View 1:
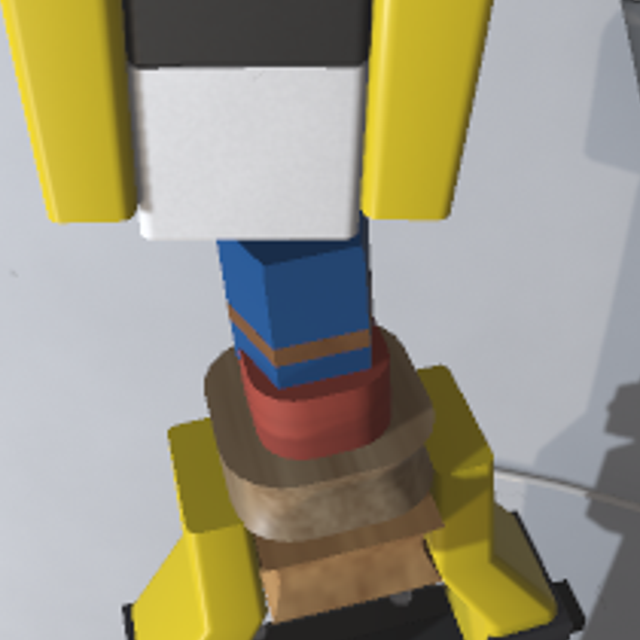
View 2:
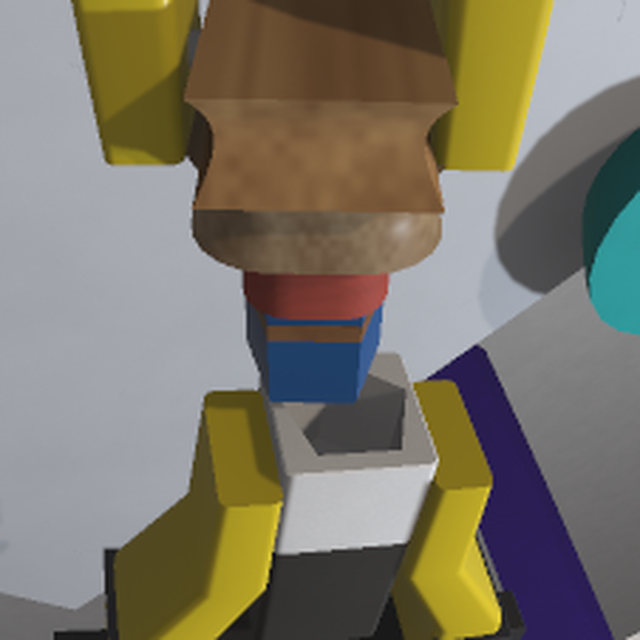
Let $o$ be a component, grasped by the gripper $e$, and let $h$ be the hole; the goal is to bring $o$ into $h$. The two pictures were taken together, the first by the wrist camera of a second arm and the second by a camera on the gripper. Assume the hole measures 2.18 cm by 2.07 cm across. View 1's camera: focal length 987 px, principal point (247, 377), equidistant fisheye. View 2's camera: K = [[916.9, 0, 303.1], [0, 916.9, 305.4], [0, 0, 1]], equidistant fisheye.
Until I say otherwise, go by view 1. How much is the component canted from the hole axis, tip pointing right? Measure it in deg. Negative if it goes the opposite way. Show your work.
Tip at (296, 220)
50 mm back along its center line: (323, 476)
If it were straight, that would be at (288, 479)
The difference has a component of 35.1 px right
At about 6.13 px/mm, that's 35.1 / 6.13 = 5.7 mm
Its back end leans asin(5.7 / 50) = 7° that way, so its tip points left
=> -7
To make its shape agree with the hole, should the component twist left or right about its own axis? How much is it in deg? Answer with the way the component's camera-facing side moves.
Left, 11°
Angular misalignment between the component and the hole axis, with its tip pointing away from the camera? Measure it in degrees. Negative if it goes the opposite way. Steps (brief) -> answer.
Tip at (296, 220)
50 mm back along its center line: (323, 476)
If it were straight, that would be at (288, 479)
The difference has a component of 1.6 px farther from the camera
At about 4.56 px/mm, that's 1.6 / 4.56 = 0.4 mm
Its back end leans asin(0.4 / 50) = 0° that way
=> 0
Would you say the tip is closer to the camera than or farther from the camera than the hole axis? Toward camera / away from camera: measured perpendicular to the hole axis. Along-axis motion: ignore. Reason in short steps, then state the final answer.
View 1: tip at (296, 220), hole at (248, 182)
View 2: tip at (313, 362), hole at (347, 408)
Let g be the gap along the axis, d the offset away from view 1's camera, and s the offset to the right in view 1
s ≈ 6.0 mm
In view 1 it looks 5.0 mm out along the axis: 0.86 g - 0.51 d + 0.01 s = 5.0
In view 2 it looks 5.8 mm out along the axis: 0.69 g + 0.66 d - 0.29 s = 5.8
Solving: g = 7.7 mm, d = 3.3 mm
=> Farther
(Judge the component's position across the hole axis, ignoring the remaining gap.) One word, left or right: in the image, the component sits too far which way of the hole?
right
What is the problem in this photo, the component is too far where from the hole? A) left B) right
B
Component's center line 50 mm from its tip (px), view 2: (319, 72)
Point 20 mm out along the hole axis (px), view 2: (369, 316)
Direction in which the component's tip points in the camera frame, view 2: [-0.01, 0.75, 0.67]
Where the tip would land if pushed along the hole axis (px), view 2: (306, 396)
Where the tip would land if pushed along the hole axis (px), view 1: (297, 169)
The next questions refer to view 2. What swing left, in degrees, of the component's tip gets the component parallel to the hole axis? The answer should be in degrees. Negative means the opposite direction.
6
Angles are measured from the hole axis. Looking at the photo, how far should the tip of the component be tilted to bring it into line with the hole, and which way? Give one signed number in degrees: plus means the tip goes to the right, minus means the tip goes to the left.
-6°
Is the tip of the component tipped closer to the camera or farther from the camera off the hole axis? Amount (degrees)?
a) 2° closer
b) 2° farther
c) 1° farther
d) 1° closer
b
